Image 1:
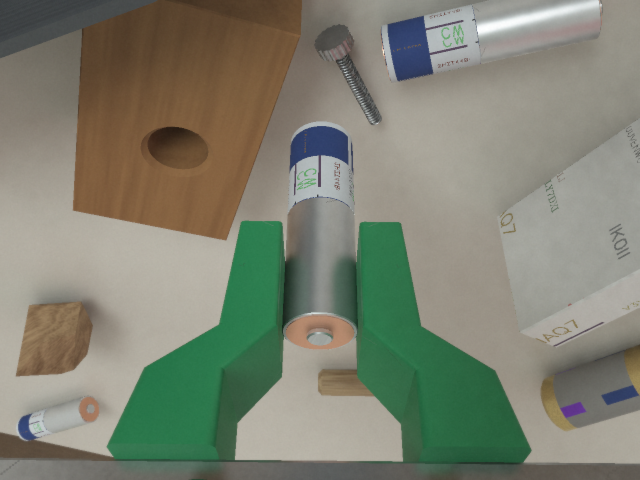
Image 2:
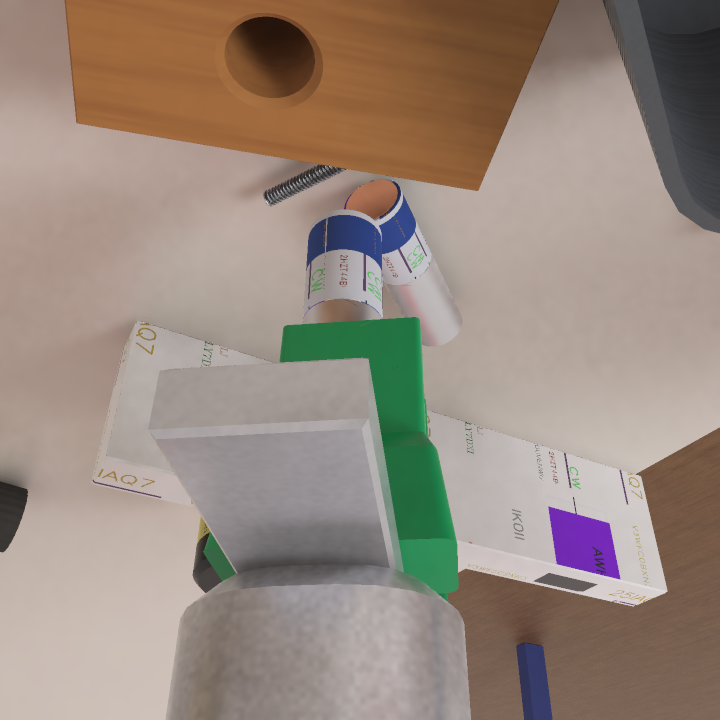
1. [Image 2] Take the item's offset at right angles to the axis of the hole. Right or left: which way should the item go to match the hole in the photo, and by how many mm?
Left, 15.6 mm
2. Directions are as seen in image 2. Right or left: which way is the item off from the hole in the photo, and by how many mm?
Right, 15.6 mm
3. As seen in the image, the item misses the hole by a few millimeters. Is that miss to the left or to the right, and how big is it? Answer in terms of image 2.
To the right, 15.6 mm
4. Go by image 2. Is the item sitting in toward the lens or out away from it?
out
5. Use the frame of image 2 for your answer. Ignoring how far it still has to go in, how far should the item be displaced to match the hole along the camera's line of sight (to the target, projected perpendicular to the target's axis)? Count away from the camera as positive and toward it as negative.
-32.9 mm
